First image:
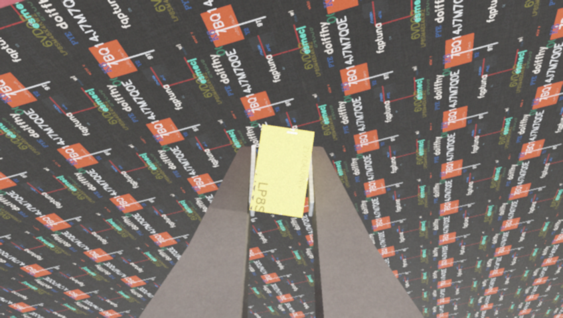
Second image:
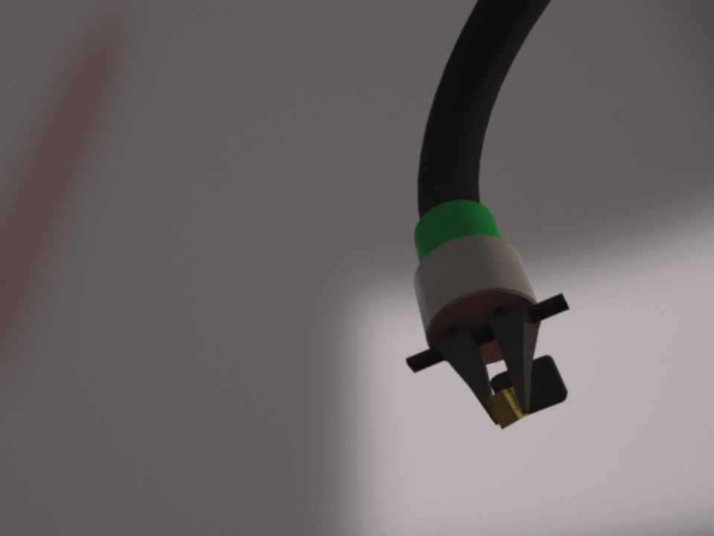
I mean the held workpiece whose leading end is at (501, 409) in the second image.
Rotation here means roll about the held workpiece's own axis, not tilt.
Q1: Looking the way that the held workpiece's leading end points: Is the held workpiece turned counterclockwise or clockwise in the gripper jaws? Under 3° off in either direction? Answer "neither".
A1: Clockwise
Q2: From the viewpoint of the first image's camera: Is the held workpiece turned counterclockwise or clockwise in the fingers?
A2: Clockwise
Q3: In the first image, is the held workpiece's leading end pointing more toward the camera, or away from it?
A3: Away
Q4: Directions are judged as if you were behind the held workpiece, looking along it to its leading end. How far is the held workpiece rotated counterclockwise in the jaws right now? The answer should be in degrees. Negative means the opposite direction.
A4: -8.3
